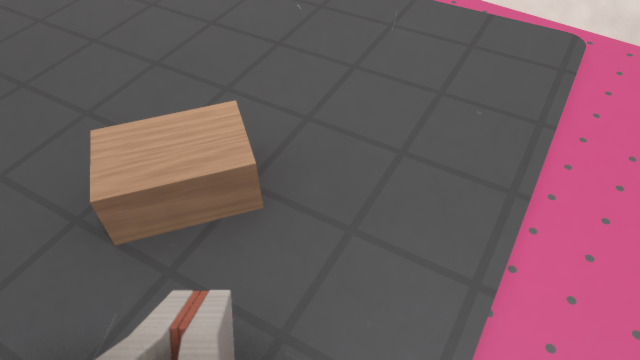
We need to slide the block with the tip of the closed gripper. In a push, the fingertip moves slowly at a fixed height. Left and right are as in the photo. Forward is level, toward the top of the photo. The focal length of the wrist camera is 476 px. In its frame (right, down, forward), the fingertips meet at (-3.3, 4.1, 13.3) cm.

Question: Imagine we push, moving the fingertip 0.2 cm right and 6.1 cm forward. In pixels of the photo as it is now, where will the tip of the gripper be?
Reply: (235, 169)

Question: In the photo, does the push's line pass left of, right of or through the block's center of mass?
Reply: Right of it

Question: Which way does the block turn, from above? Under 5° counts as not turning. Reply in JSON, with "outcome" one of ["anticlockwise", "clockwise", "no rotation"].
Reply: {"outcome": "anticlockwise"}

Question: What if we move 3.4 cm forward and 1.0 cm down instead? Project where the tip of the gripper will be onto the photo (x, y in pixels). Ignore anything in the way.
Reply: (225, 245)
